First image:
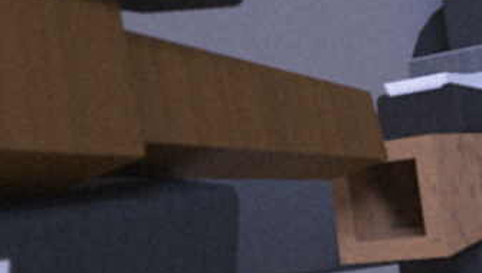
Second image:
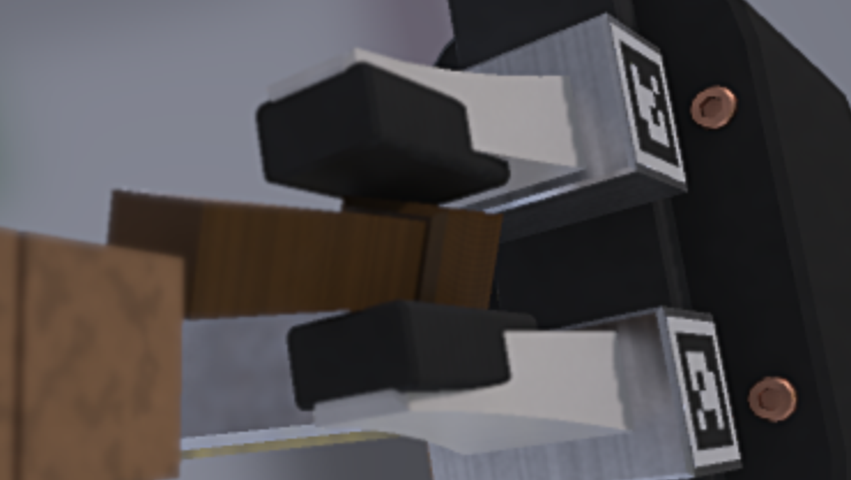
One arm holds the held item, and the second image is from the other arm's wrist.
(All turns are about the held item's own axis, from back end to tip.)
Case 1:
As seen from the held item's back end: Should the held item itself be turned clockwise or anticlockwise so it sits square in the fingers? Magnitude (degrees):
21.4° clockwise

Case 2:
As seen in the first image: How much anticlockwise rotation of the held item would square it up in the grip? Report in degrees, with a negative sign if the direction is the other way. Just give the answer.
-21.4
